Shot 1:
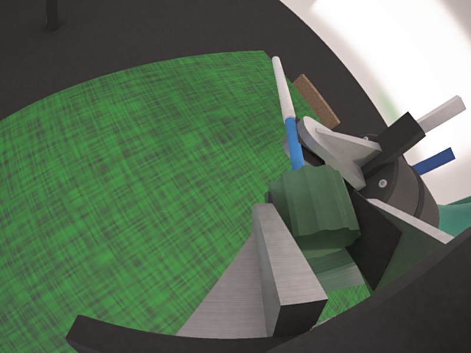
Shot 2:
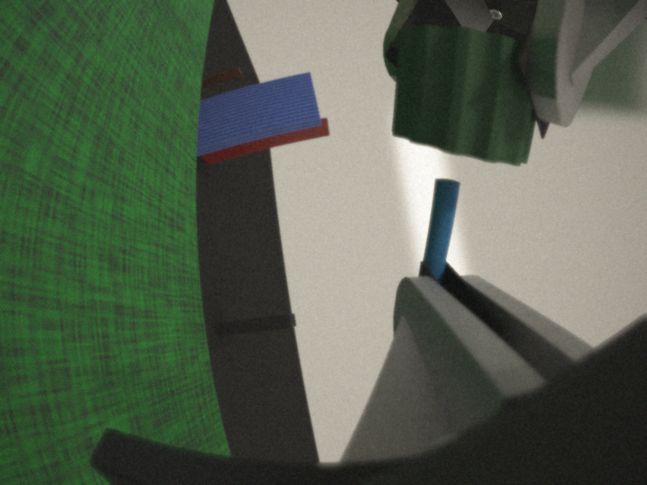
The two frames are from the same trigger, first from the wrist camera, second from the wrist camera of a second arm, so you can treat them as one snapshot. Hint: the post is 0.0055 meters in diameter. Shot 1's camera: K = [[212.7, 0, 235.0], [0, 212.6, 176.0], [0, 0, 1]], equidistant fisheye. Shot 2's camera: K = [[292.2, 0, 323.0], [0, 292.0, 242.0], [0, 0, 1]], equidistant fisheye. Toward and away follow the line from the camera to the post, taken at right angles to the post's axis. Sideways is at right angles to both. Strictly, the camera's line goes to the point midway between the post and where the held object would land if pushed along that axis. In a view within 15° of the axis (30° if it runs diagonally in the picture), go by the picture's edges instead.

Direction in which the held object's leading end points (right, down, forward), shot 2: [-0.03, 0.86, 0.51]
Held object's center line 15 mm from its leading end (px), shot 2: [468, 73]
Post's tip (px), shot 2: [447, 181]
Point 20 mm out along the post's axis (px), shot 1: [305, 224]
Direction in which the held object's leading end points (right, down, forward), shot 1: [-0.03, -0.79, 0.61]
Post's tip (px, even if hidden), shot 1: [300, 178]
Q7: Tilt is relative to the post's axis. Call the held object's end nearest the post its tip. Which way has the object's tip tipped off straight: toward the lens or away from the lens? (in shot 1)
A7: Toward the lens, by 4°.
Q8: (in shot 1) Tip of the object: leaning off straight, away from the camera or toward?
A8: Toward
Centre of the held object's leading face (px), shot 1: [304, 190]
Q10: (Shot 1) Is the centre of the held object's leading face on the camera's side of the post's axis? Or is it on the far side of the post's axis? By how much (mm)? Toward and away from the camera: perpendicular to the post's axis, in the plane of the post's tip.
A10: 3 mm to the camera's side
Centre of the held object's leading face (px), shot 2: [459, 143]
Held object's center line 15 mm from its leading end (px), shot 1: [313, 228]
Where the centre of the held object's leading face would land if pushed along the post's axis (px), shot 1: [301, 173]
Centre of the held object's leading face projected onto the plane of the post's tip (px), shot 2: [455, 180]
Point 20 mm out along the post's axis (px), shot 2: [455, 85]
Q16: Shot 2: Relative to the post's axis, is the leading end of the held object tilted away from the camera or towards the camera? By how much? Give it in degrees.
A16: 5° away
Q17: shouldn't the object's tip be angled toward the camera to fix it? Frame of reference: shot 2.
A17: yes
